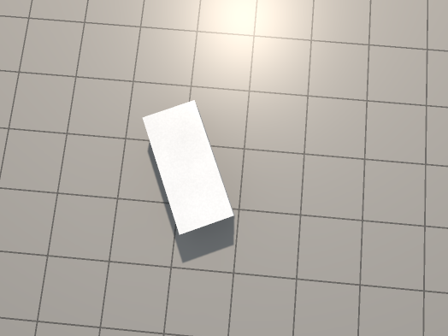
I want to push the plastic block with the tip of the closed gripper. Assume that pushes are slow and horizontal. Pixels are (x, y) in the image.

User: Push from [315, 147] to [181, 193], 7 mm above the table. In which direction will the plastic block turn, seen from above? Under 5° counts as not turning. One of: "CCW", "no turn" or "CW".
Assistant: CW
